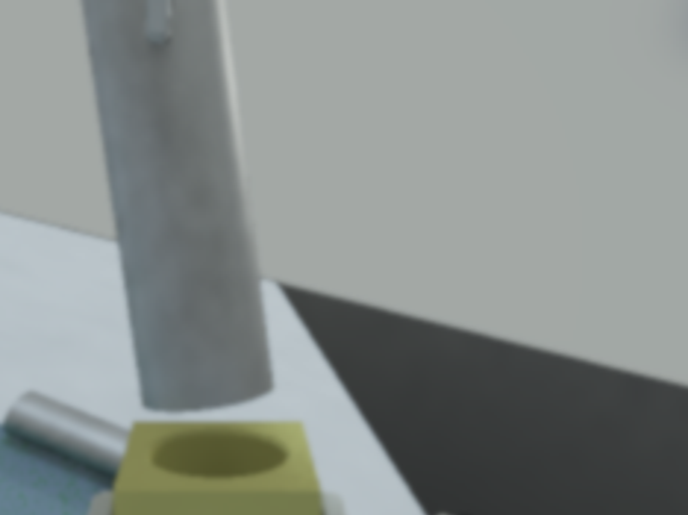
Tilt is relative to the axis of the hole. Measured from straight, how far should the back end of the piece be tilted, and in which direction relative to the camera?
5°, toward the camera
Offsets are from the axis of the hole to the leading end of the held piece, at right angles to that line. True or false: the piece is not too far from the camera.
False
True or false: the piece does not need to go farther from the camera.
True
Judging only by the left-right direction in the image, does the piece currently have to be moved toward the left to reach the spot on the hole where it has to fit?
No
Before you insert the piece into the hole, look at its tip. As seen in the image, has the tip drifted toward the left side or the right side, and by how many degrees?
The right side, 8 degrees
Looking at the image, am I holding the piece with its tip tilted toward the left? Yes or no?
No
